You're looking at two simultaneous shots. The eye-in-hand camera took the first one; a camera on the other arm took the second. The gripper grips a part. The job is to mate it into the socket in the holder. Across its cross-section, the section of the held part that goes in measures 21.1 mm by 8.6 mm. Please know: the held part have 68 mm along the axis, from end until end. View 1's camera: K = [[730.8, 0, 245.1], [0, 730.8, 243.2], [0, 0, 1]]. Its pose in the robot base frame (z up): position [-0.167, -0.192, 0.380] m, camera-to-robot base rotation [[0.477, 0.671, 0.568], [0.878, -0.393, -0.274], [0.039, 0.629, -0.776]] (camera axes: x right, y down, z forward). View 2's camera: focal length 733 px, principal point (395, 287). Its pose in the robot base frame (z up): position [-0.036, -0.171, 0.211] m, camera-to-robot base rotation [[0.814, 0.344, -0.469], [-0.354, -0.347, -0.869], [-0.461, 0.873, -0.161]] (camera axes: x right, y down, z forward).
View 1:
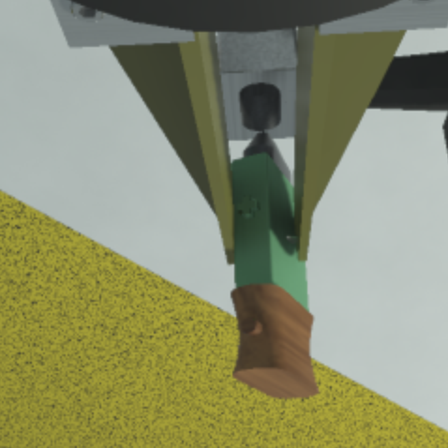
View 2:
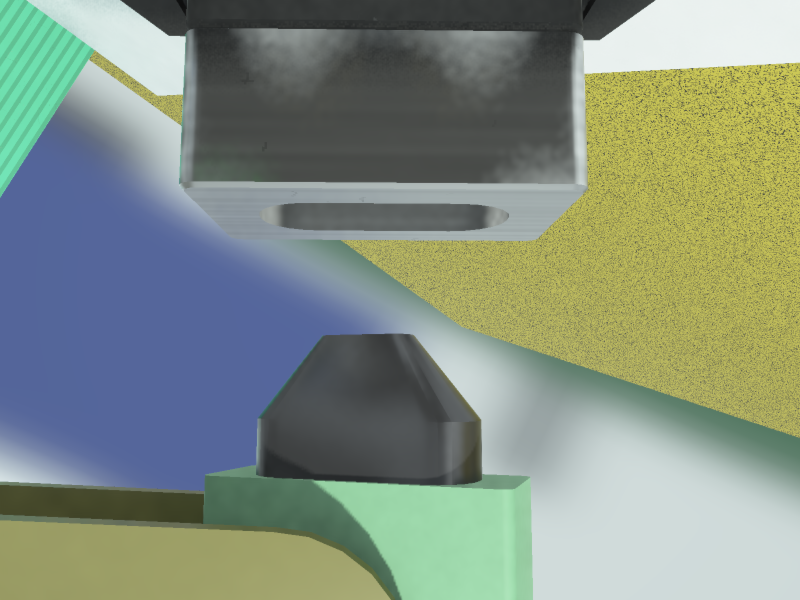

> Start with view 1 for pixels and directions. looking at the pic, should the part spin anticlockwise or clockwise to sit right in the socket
clockwise

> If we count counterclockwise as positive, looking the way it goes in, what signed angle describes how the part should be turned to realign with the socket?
-20°

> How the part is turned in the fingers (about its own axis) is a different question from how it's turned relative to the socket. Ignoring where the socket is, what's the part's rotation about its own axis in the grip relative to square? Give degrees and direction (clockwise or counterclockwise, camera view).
20° counterclockwise

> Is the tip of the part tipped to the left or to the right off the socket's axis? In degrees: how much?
0 deg

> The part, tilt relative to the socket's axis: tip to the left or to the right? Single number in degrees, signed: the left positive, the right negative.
0

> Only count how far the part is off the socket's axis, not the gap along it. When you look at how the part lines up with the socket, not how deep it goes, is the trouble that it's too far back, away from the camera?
No

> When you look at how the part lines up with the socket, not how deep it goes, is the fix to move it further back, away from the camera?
Yes

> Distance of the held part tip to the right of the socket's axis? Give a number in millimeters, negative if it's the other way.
1.2

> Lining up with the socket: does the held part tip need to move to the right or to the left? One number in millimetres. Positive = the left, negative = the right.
1.2
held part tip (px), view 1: (266, 139)
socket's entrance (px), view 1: (260, 108)
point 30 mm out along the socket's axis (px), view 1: (264, 202)
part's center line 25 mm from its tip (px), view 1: (270, 221)
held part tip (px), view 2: (367, 335)
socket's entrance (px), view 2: (384, 218)
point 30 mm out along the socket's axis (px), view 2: (382, 537)
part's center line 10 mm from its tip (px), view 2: (366, 444)
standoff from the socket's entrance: 11.5 mm
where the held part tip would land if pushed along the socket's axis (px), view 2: (368, 215)
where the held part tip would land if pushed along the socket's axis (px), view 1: (264, 104)
